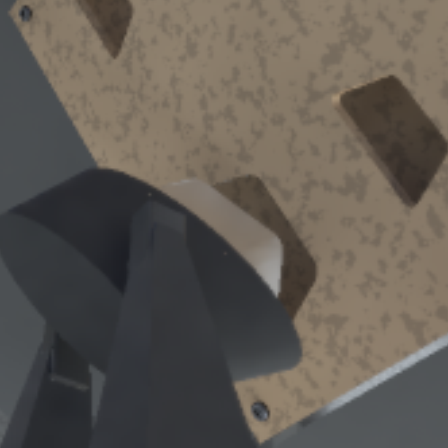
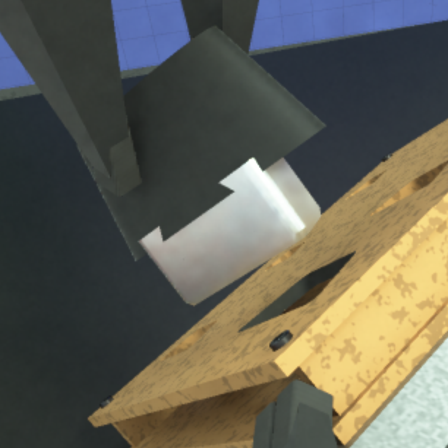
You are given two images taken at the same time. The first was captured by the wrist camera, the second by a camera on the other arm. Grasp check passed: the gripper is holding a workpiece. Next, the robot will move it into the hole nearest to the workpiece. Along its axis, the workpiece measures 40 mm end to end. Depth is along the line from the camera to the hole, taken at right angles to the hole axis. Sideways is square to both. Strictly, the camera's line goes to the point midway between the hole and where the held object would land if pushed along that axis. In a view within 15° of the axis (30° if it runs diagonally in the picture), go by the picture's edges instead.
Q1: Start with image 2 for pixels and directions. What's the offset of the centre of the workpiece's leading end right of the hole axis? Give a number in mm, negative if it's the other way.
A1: -1.0
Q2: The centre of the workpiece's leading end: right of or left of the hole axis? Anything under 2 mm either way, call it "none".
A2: none
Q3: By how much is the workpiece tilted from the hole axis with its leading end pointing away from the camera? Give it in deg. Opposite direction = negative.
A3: +1
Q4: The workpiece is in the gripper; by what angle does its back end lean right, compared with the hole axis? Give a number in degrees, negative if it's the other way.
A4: +2
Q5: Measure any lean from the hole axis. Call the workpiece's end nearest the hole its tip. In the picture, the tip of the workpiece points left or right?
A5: left
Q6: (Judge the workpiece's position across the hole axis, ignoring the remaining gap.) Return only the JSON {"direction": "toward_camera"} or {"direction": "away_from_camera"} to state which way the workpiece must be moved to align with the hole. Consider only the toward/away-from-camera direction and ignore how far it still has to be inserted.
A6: {"direction": "toward_camera"}
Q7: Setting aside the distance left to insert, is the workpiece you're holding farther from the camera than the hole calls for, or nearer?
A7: Farther
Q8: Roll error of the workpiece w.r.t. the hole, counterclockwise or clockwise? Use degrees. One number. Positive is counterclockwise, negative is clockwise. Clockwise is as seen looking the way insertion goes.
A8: +22
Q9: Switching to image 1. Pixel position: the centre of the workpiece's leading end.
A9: [222, 244]
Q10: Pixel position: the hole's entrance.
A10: [257, 244]
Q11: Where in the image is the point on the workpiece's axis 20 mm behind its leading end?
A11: [157, 268]
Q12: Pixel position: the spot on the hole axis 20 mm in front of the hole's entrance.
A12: [195, 266]
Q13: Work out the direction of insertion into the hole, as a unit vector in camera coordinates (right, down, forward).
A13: [0.66, -0.10, 0.74]
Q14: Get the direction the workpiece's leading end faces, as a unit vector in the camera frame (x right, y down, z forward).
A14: [0.63, -0.11, 0.77]
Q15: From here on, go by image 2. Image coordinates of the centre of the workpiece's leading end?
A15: [265, 255]
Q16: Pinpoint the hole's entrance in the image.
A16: [300, 290]
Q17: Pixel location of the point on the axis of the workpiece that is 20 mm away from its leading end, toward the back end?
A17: [205, 175]
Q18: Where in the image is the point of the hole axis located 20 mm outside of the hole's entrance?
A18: [238, 213]
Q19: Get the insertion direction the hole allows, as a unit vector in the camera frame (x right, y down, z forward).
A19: [0.61, 0.78, 0.16]
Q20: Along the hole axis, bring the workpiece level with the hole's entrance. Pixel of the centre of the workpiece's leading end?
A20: [296, 292]
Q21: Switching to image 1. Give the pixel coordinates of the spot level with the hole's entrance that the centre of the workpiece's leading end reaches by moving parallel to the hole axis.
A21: [252, 234]
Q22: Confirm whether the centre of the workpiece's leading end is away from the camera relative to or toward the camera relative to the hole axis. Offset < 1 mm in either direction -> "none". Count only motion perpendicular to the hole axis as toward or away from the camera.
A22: none
